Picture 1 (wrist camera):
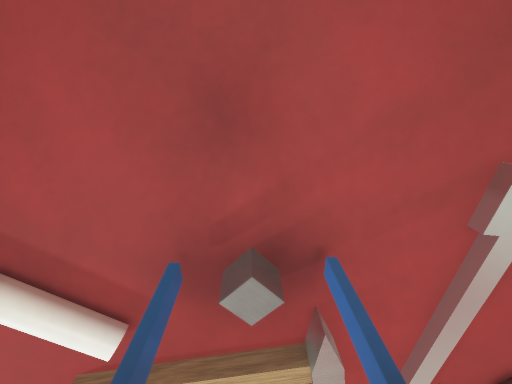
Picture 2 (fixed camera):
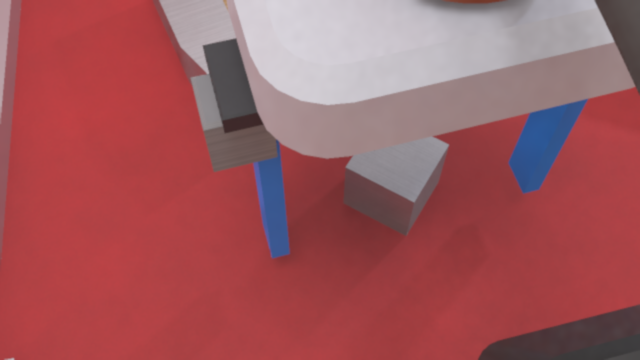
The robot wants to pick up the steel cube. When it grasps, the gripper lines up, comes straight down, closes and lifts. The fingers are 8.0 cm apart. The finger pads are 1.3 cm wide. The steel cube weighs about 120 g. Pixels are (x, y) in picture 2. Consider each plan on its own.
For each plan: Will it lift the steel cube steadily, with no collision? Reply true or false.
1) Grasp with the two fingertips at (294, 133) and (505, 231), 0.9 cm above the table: true
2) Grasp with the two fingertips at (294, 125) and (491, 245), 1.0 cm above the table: true
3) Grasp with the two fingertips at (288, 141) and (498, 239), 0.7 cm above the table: true
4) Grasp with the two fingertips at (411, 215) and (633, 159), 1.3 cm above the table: false
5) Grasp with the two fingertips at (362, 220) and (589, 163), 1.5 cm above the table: false
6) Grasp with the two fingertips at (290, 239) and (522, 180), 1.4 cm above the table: false
